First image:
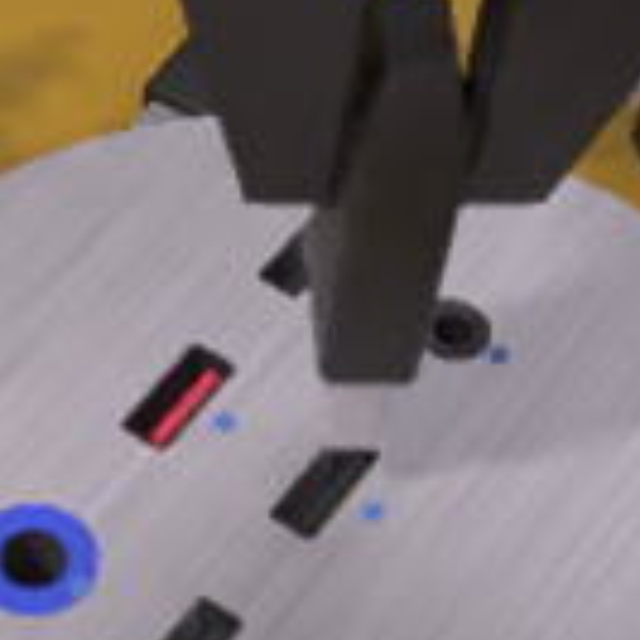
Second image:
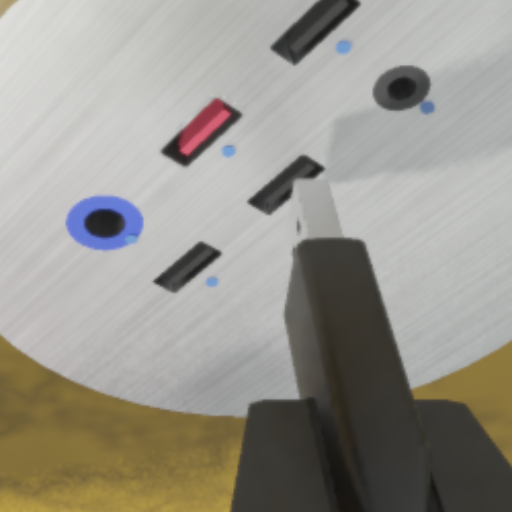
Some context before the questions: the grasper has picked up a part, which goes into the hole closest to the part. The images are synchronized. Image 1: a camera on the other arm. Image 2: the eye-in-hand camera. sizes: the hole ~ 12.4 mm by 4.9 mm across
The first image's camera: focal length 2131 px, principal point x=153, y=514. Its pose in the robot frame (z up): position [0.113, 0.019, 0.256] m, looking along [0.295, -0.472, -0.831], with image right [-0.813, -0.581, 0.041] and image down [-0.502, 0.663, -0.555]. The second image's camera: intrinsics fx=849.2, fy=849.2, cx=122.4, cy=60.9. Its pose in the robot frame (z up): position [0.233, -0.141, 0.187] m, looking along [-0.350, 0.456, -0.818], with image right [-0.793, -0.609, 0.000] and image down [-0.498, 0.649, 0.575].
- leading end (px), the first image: x=343, y=396
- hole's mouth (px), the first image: x=325, y=484
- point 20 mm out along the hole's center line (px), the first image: x=350, y=350
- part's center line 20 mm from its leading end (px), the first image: x=372, y=252
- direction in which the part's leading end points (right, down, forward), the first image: [-0.05, 0.54, 0.84]
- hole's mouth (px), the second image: x=285, y=185
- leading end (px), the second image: x=305, y=209
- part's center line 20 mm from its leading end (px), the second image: x=335, y=331
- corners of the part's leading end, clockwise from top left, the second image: x=294, y=178, x=327, y=178, x=315, y=239, x=284, y=239
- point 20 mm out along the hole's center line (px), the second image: x=309, y=292
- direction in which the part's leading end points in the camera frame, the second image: [-0.01, -0.59, 0.81]
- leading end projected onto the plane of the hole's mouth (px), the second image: x=295, y=167
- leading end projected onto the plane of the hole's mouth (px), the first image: x=332, y=451
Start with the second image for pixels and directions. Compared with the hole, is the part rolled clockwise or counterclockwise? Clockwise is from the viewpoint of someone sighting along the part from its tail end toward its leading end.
counterclockwise
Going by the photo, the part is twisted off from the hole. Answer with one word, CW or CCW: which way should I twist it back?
CW
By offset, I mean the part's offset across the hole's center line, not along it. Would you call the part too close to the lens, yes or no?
Yes
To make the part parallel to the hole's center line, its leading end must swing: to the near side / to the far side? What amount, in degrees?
1 degree to the far side
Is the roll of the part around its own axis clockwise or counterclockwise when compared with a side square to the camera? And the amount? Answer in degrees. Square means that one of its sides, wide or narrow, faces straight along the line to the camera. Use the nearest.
17 degrees clockwise
